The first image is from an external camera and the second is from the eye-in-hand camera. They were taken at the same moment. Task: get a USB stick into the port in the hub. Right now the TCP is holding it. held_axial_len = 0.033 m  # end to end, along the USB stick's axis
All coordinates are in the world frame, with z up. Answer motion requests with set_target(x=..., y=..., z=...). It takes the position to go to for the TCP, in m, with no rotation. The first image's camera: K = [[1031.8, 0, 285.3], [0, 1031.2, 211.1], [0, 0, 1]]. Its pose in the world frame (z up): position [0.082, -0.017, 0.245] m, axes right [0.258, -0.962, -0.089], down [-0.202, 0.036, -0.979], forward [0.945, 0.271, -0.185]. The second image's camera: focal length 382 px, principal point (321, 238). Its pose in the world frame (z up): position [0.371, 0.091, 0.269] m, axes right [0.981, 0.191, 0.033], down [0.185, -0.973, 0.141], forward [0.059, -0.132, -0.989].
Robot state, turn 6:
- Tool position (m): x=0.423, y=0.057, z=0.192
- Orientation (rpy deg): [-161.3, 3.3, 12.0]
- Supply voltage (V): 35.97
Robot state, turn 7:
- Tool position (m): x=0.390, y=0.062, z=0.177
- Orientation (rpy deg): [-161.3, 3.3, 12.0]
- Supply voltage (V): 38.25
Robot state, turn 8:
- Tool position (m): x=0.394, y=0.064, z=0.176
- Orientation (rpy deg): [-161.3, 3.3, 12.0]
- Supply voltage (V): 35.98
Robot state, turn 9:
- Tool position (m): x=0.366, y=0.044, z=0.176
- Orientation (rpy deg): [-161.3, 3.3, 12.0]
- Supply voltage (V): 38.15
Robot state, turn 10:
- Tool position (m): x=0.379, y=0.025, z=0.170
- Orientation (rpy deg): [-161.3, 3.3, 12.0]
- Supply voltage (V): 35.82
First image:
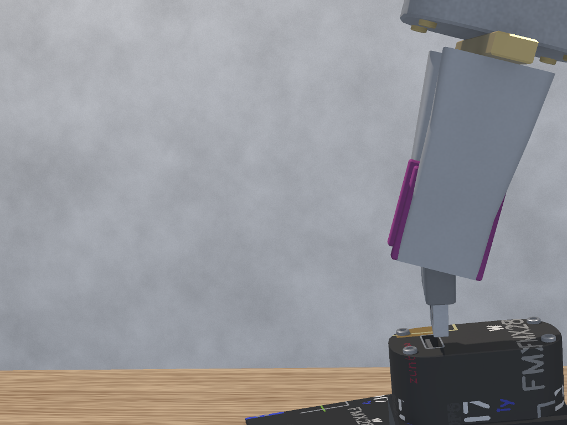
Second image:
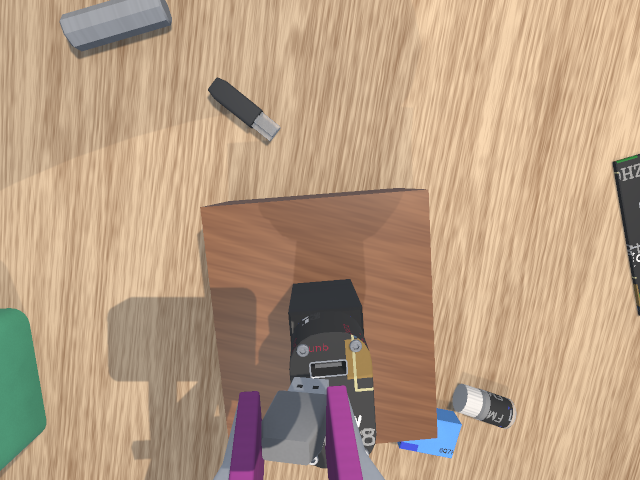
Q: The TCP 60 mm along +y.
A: set_target(x=0.379, y=0.085, z=0.170)
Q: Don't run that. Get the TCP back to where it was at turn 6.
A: set_target(x=0.423, y=0.057, z=0.192)
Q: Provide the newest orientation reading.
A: [-161.3, 3.3, 12.0]
